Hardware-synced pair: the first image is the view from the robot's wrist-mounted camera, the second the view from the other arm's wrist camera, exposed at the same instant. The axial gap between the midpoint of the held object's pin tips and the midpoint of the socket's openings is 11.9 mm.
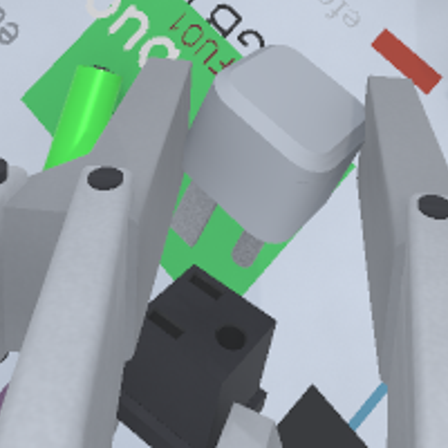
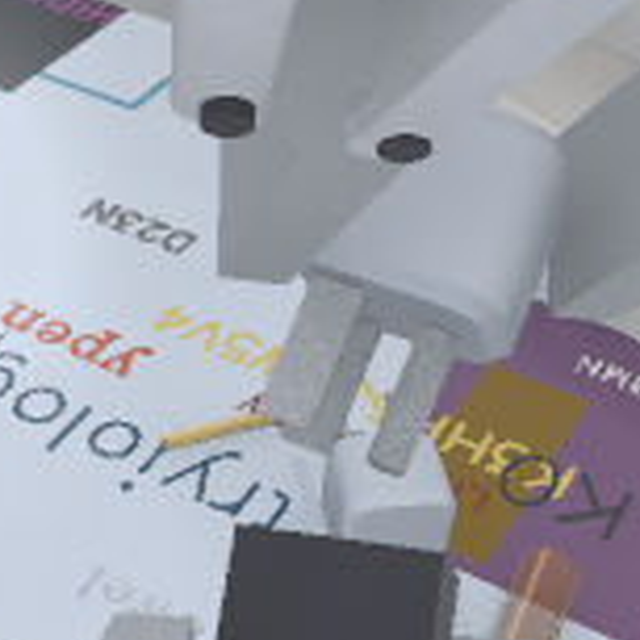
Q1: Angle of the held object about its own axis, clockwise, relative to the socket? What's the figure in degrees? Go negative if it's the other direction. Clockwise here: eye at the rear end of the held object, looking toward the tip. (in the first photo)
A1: 0
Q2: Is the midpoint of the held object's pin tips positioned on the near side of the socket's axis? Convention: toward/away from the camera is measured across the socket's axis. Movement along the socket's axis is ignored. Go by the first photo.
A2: no
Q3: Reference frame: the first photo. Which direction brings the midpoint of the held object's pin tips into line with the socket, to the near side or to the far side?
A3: near side
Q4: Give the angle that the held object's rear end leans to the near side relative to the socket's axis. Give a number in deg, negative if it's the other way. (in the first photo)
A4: 7
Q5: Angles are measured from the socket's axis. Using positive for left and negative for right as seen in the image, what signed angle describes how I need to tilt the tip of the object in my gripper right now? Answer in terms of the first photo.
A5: -12°
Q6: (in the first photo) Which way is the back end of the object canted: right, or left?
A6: It's canted right.
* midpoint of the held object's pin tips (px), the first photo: [219, 237]
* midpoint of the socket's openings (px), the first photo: [206, 318]
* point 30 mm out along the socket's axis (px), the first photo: [236, 191]
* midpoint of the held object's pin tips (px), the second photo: [335, 451]
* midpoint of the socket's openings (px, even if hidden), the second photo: [352, 552]
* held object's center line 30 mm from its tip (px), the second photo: [436, 210]
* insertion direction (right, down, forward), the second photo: [-0.17, 0.96, -0.22]
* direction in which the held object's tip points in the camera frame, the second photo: [-0.39, 0.91, -0.13]
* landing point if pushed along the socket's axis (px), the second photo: [318, 556]
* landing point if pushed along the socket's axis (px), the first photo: [209, 284]
